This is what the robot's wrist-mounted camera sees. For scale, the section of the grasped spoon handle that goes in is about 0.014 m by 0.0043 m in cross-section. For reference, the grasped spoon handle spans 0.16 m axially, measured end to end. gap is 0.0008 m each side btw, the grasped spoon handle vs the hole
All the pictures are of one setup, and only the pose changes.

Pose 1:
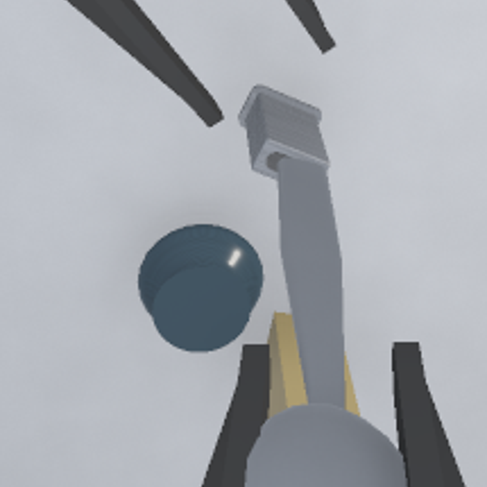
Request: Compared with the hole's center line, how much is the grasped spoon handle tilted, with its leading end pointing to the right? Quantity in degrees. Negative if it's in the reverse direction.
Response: 3

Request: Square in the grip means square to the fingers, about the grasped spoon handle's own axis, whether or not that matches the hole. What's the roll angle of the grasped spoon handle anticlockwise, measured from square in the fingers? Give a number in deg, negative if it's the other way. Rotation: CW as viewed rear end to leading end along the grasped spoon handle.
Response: -15

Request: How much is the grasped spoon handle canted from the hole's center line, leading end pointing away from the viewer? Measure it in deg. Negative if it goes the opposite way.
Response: 6

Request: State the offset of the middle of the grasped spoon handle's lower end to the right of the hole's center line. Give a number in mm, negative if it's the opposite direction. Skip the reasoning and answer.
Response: 3.1

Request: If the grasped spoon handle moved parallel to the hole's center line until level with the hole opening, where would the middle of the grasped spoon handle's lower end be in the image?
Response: x=299, y=153

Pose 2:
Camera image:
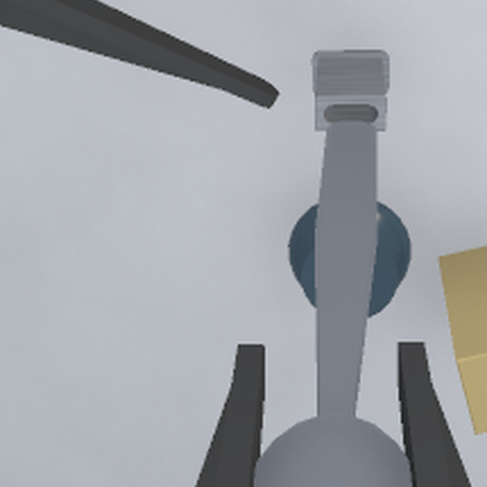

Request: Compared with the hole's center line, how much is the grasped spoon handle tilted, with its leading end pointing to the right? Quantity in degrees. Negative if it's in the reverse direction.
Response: 1

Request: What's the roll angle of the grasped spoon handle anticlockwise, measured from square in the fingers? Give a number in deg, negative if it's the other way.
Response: 0

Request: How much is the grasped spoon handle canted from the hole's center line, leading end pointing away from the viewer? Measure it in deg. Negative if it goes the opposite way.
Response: -3

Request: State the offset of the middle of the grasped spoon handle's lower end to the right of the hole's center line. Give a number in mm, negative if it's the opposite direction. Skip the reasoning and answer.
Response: 0.3

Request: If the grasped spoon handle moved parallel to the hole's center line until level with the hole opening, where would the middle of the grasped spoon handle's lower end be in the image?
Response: x=352, y=113

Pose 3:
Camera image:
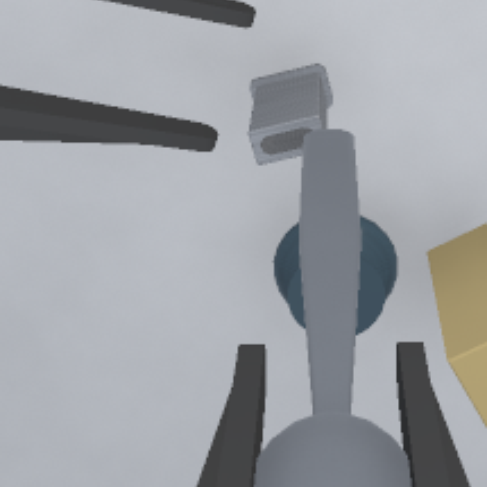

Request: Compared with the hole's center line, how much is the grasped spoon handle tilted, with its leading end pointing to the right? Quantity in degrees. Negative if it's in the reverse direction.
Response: 0

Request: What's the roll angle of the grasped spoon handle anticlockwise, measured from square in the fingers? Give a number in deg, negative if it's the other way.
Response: 0

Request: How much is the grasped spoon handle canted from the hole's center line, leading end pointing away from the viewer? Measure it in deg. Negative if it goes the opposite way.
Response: 0

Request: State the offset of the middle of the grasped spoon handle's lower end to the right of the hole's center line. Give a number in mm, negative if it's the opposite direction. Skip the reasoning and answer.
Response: 11.2

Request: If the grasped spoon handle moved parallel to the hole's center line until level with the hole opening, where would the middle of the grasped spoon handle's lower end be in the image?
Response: x=328, y=129

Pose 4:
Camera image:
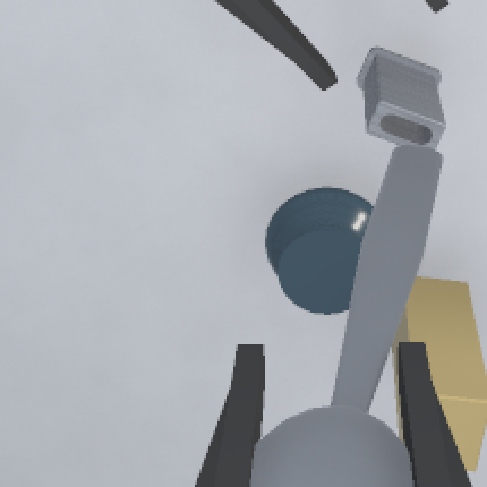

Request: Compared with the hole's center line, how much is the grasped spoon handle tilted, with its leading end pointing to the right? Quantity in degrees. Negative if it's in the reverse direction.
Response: 9

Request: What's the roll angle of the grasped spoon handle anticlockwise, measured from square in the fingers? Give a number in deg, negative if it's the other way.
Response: -5

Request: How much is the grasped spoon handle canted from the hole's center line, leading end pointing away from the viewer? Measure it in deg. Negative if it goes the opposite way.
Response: 6

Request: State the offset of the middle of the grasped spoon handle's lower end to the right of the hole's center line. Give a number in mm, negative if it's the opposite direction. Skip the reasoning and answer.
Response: 2.7

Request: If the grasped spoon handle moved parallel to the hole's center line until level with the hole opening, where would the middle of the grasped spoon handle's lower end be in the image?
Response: x=417, y=141

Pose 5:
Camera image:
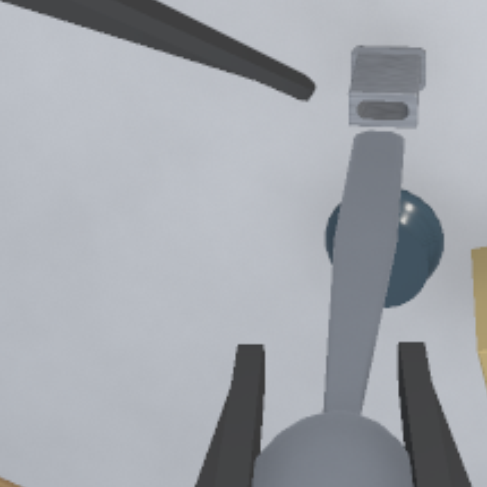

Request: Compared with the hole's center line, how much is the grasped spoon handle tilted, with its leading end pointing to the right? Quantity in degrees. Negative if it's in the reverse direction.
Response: 0

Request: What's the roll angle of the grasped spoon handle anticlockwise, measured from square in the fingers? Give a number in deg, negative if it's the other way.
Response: 0

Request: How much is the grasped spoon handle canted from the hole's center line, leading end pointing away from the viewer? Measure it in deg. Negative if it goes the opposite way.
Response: 0

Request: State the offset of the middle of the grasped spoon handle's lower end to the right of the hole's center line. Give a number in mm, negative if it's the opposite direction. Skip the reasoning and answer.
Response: 0.1

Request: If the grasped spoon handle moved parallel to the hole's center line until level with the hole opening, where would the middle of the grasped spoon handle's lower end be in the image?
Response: x=383, y=109

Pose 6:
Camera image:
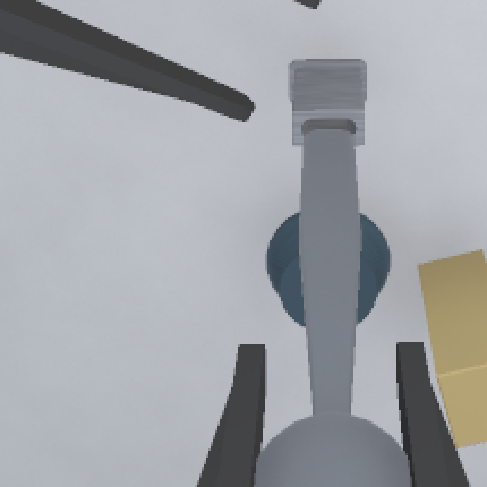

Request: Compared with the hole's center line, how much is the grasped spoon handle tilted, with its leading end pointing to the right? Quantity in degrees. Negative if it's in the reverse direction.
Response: 0

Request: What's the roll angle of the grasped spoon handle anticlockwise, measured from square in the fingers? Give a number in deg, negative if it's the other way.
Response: 0

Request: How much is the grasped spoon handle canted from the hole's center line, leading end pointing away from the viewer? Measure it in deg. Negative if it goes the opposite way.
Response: 0

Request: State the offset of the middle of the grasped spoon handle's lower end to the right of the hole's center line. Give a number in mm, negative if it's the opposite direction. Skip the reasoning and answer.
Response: 0.0

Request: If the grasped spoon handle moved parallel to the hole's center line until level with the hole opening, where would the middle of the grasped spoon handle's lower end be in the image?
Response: x=328, y=128

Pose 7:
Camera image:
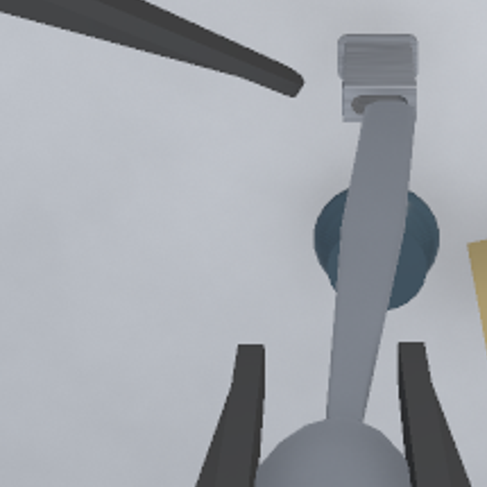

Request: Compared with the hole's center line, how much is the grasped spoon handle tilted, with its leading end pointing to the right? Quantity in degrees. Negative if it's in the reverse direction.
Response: 6

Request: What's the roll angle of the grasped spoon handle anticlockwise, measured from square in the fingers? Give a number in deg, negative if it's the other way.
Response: 0

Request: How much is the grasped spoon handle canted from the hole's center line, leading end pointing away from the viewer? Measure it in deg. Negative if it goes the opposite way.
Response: -3

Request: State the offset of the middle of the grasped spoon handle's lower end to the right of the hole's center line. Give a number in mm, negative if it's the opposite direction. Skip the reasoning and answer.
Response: 3.1

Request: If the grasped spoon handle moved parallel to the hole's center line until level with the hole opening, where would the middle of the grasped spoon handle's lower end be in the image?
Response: x=391, y=104

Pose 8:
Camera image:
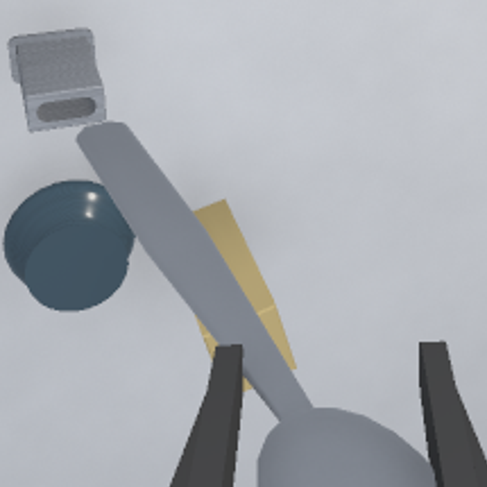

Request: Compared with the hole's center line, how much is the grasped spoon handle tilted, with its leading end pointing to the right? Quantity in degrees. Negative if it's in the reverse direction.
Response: -8

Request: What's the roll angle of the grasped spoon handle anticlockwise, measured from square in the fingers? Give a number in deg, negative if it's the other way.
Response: -1

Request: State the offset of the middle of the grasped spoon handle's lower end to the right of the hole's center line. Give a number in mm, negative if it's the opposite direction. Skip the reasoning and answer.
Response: 6.4

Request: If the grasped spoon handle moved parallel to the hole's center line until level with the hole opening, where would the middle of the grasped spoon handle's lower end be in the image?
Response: x=94, y=114
